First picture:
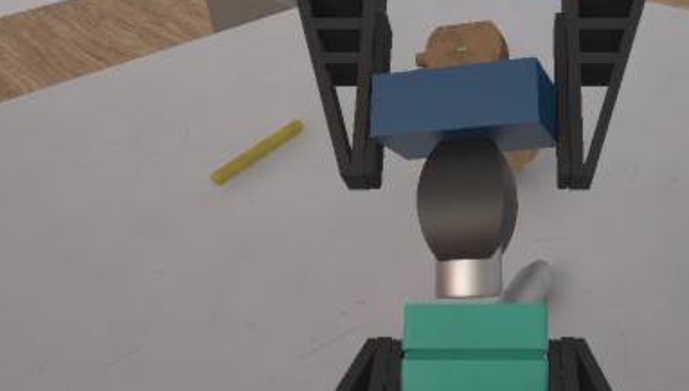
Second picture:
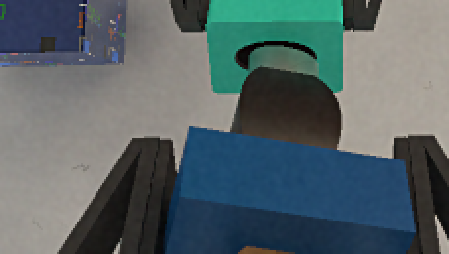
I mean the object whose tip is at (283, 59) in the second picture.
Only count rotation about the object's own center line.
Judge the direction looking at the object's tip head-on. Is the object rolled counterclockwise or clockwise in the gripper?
Counterclockwise
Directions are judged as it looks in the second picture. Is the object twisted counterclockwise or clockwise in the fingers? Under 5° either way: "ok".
Clockwise
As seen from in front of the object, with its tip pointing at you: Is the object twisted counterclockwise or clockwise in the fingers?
Counterclockwise
